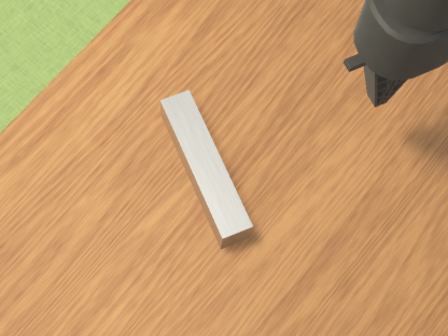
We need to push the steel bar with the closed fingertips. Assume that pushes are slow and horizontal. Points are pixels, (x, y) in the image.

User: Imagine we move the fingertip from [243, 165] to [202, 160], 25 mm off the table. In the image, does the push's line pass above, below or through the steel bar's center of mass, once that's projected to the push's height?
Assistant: Through it

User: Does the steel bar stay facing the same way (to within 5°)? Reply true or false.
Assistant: true
